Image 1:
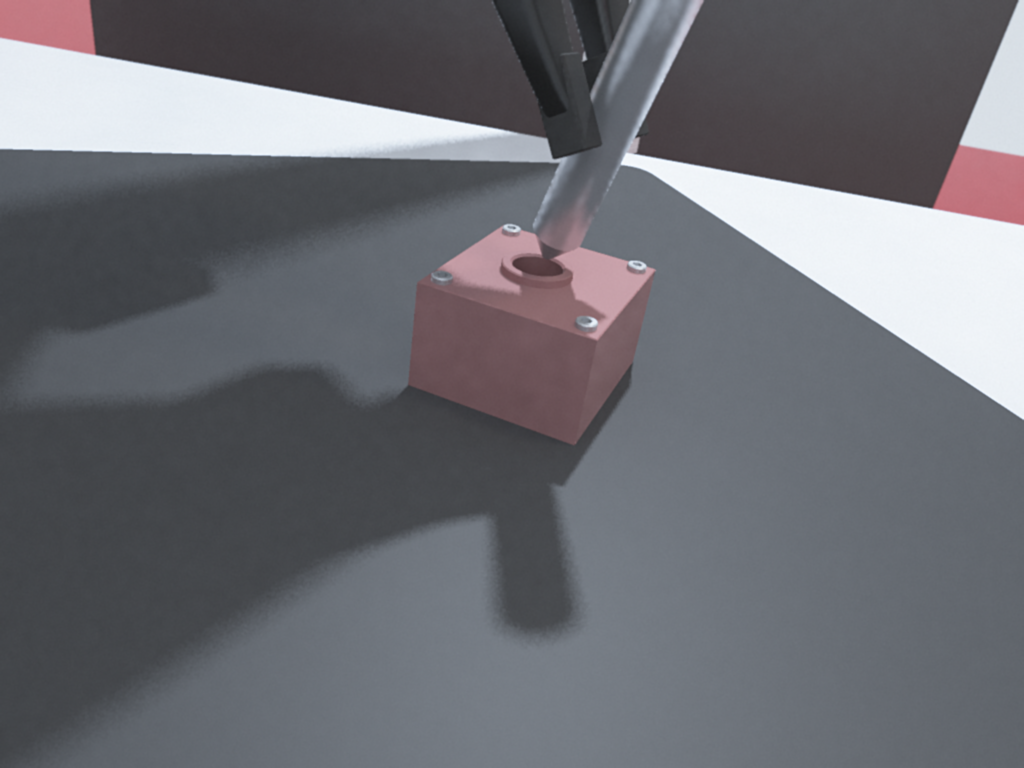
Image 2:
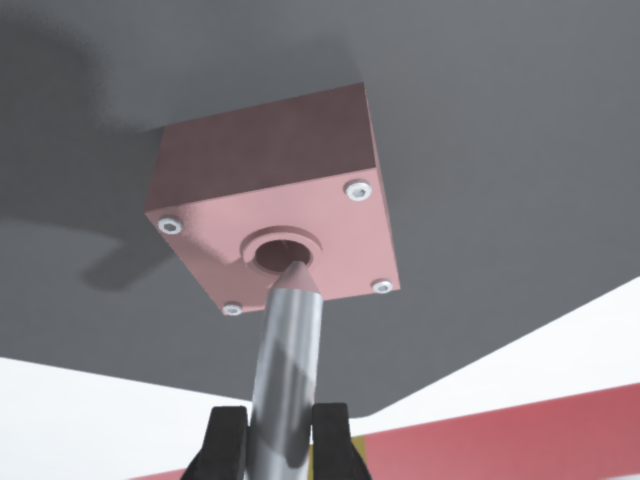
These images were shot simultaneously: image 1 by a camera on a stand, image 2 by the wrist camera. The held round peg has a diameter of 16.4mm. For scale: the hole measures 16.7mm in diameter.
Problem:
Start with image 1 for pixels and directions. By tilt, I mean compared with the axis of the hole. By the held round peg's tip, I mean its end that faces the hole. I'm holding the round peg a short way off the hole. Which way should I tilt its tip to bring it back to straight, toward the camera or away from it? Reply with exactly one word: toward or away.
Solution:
toward

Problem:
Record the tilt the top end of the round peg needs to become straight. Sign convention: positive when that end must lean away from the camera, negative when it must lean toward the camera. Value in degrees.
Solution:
16°

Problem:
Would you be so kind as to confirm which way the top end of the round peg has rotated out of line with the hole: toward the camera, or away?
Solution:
Toward

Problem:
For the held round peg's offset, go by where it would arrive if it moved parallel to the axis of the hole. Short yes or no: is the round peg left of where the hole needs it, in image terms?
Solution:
No

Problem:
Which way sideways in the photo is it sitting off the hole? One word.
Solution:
right

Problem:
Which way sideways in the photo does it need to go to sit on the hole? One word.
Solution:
left

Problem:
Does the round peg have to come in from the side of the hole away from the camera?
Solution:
Yes

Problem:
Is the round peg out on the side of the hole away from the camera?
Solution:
Yes

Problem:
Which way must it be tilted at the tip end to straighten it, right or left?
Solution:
right

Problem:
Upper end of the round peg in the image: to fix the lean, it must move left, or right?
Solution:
left
